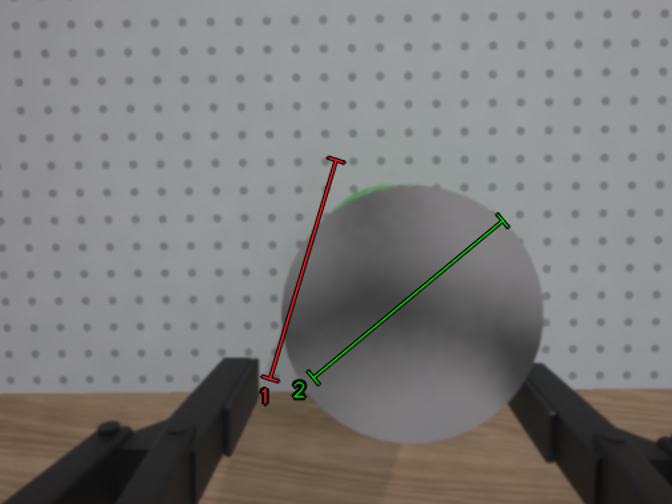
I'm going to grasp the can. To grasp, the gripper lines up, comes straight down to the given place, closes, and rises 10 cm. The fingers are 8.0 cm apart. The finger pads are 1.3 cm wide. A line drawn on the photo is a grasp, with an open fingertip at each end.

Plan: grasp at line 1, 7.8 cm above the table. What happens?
It slips out as the fingers close.
